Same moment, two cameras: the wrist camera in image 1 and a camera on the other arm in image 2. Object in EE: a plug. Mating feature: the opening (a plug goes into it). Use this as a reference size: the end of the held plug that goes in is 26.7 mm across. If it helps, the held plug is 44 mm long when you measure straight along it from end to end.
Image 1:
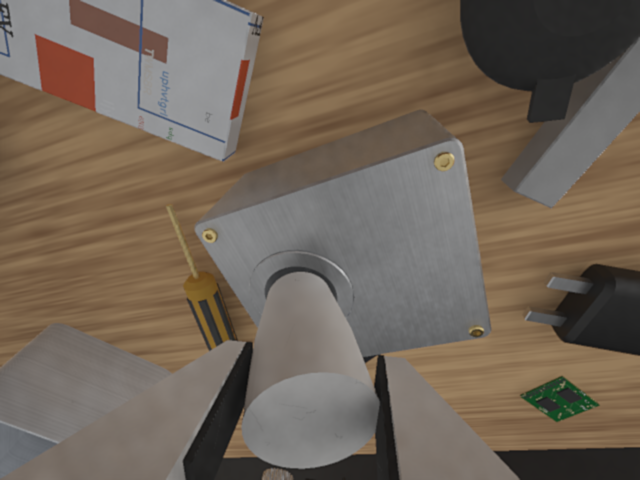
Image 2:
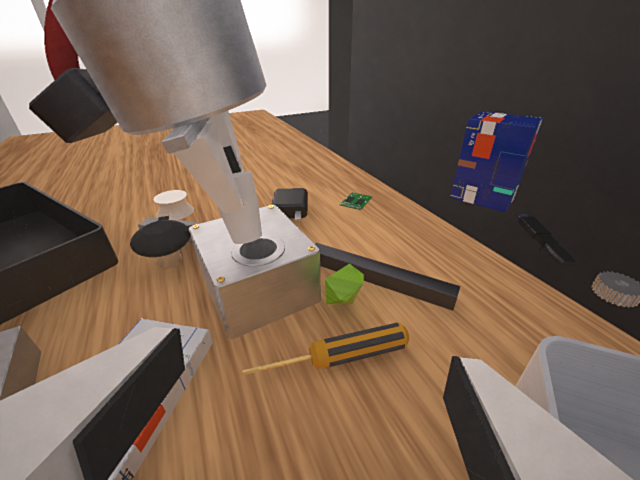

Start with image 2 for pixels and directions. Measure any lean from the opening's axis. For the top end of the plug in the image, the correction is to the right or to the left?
right

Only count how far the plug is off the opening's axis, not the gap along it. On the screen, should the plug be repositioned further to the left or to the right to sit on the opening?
It should be repositioned further to the right.

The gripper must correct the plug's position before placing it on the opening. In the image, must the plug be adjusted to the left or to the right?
To the right

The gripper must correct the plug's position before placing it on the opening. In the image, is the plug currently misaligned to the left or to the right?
To the left

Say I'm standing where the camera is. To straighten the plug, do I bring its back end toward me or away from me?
Toward

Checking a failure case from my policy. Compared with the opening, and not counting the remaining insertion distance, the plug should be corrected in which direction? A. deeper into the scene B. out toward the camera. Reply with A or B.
B
